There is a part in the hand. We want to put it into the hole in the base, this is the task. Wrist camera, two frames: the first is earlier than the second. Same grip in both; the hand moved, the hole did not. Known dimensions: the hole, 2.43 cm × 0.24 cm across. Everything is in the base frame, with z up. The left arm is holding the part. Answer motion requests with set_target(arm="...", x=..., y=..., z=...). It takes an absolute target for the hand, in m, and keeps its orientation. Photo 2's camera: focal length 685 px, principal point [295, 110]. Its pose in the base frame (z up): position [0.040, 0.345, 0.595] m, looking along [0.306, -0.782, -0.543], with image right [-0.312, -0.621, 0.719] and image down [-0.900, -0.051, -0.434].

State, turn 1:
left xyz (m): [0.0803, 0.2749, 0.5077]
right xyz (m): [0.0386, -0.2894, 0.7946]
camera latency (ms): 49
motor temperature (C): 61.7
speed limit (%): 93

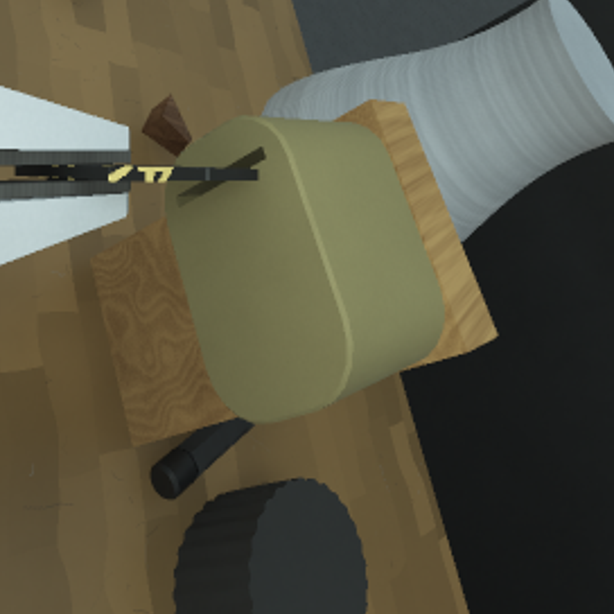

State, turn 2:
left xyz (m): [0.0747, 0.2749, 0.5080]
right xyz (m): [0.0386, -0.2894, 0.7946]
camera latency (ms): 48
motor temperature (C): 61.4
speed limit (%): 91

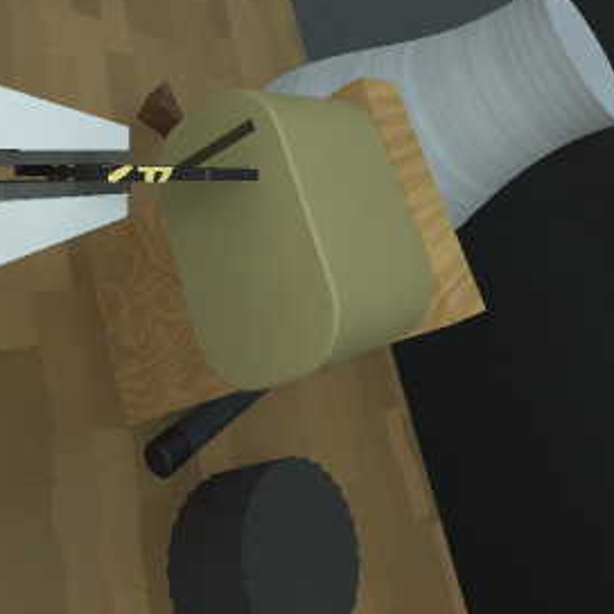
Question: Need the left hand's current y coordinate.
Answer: 0.2749 m
